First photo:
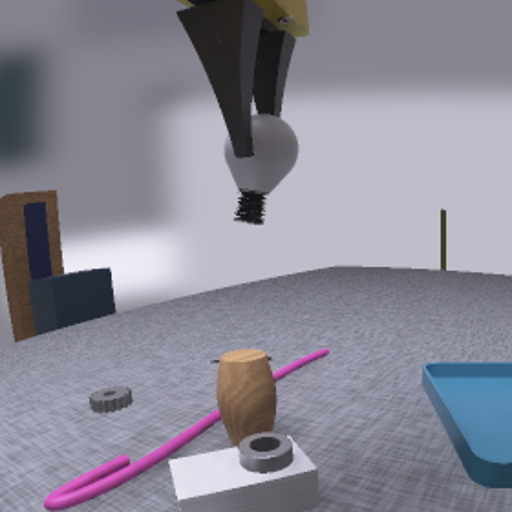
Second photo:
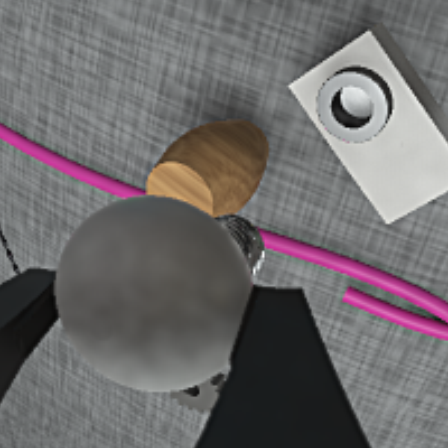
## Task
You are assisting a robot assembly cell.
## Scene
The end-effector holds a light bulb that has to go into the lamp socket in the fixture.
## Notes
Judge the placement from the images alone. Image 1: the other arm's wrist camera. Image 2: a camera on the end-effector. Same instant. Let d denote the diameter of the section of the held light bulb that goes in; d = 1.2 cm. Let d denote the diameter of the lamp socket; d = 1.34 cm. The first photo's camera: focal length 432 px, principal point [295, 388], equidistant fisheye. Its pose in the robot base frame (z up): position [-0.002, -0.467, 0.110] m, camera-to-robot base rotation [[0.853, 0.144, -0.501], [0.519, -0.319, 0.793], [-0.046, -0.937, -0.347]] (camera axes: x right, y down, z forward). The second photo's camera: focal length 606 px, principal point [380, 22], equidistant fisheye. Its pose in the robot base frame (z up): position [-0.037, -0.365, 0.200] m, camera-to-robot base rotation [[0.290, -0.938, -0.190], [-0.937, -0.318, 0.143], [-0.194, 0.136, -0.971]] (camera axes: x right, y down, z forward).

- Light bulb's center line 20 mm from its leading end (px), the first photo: [257, 169]
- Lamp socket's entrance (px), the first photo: [265, 444]
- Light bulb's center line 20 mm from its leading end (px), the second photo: [180, 278]
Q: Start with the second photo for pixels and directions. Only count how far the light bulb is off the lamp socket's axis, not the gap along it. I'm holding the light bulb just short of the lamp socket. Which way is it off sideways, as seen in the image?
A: Right.
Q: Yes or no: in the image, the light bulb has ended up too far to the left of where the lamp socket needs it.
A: No
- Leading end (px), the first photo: [248, 222]
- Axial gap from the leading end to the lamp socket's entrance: 89.3 mm
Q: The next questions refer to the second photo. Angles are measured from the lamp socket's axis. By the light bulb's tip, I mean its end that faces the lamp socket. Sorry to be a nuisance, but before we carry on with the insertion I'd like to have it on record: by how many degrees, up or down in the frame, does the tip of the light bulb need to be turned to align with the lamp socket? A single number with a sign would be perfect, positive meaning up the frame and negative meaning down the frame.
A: +14°
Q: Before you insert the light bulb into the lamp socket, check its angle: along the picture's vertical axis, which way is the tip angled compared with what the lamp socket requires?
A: Down
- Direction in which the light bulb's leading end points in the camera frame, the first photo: [-0.18, 0.89, 0.42]
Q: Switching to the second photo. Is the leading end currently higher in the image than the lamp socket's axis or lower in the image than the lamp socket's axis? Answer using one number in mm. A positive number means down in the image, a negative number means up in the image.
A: -0.1
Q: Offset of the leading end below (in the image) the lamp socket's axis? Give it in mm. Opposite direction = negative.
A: -0.1
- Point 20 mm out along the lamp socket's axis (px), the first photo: [261, 399]
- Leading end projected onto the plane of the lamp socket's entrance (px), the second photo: [355, 107]
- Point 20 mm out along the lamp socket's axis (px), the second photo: [334, 127]
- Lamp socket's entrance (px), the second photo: [351, 107]
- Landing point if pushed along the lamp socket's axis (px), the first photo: [264, 445]
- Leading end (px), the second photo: [234, 246]
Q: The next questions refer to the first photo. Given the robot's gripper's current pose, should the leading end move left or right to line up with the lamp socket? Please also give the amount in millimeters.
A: 0.3 mm right
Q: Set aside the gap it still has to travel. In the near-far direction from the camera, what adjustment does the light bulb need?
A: Move it farther from the camera.
